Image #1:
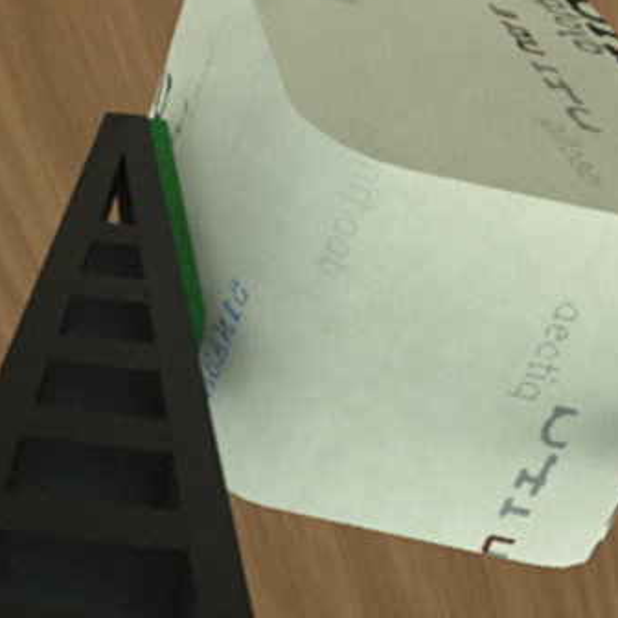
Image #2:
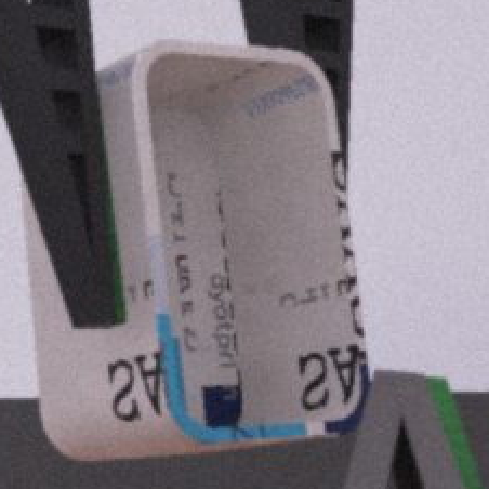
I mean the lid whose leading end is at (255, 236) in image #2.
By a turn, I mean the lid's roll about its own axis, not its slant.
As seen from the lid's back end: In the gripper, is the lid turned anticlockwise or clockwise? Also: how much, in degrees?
0 deg
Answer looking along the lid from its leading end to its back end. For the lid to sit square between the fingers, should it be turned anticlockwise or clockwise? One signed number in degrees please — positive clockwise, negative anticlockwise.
0
